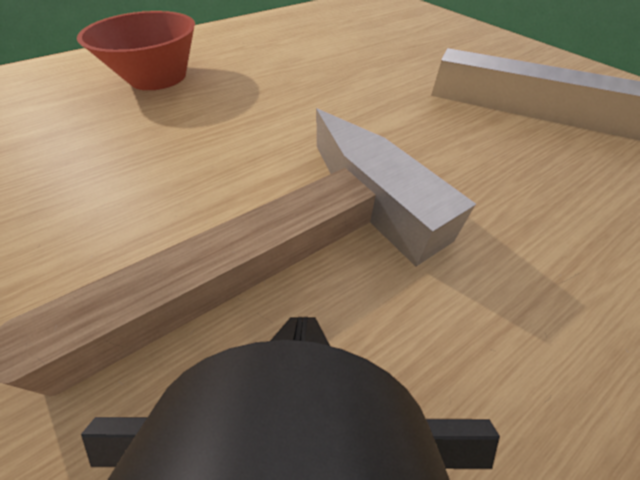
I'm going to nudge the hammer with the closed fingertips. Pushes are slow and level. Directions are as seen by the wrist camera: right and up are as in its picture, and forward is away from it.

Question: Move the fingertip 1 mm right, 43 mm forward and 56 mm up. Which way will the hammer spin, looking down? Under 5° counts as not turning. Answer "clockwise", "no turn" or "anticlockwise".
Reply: clockwise

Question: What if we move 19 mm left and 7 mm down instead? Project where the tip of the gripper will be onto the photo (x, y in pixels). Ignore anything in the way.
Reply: (260, 342)

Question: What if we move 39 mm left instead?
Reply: (214, 326)
